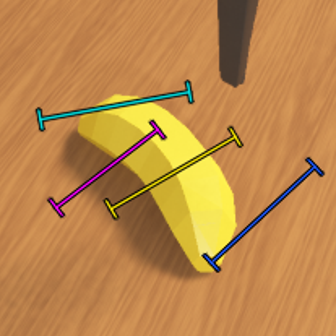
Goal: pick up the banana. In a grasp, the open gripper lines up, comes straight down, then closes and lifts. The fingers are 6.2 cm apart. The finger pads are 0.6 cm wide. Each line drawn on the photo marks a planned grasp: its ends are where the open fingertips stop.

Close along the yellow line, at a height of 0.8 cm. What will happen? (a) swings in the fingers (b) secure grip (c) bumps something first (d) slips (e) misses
b
